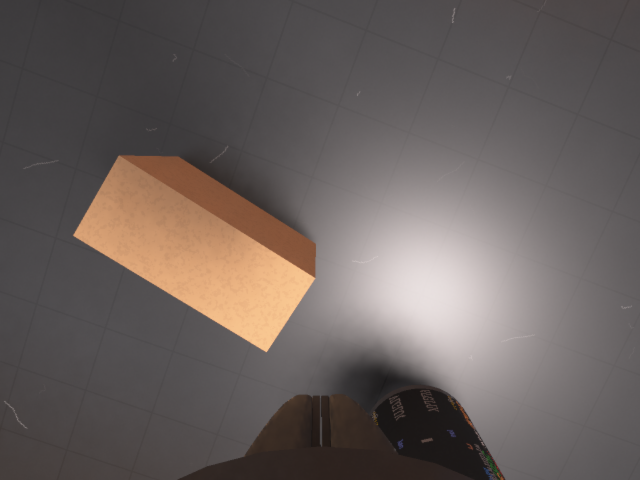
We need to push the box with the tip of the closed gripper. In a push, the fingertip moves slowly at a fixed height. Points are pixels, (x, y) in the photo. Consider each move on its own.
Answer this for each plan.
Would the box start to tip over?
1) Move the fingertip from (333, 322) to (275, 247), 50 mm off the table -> No.
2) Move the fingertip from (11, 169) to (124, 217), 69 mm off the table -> No.
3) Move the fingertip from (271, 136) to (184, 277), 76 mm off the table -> Yes.
